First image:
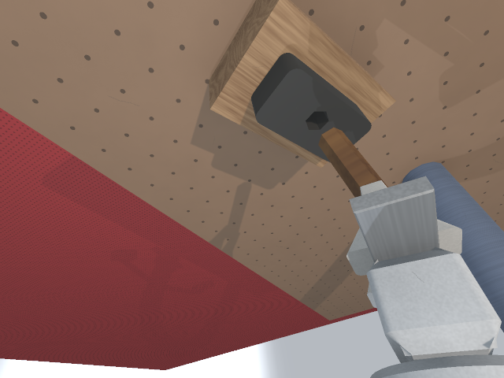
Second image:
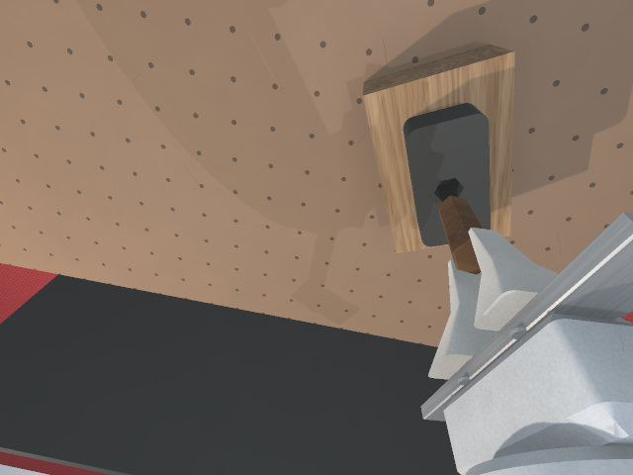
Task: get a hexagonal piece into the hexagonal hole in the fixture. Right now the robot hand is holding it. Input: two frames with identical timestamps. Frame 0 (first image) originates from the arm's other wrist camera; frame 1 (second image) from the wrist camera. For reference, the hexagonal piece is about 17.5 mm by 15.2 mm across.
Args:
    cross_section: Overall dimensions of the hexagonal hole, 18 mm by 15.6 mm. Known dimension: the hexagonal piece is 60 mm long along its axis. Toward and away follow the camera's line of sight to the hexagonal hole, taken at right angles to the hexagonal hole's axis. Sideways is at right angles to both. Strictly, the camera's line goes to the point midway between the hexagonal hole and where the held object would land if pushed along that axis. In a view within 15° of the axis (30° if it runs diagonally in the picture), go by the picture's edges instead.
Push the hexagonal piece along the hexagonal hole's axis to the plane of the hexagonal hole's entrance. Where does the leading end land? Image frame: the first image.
[319, 118]
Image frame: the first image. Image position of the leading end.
[329, 137]
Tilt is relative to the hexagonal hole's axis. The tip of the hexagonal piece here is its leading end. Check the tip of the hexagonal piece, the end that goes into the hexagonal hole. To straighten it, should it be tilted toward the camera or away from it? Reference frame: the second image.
Toward the camera
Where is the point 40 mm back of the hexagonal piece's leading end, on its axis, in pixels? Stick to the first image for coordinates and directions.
[362, 181]
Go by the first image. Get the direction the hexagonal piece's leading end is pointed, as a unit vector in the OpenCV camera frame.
[-0.31, -0.75, 0.58]
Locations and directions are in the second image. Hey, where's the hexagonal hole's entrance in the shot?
[448, 190]
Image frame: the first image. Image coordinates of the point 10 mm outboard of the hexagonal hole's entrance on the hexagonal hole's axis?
[321, 128]
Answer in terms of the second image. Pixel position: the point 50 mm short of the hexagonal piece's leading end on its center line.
[469, 247]
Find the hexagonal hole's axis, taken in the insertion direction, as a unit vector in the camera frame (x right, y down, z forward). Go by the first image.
[-0.13, -0.73, 0.67]
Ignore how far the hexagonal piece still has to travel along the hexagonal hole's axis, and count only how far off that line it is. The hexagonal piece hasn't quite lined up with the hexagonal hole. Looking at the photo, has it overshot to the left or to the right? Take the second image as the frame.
It has overshot to the left.
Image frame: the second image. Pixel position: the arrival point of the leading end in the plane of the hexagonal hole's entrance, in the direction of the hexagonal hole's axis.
[445, 191]
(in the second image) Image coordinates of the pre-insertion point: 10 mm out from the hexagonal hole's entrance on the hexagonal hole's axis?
[452, 198]
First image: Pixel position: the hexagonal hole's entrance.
[317, 120]
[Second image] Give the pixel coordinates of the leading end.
[452, 208]
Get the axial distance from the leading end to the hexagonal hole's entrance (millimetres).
22.5 mm
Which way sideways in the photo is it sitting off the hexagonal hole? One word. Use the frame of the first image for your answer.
right
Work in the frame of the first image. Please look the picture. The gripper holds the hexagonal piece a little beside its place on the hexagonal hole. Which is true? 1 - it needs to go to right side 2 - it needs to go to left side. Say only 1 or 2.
2
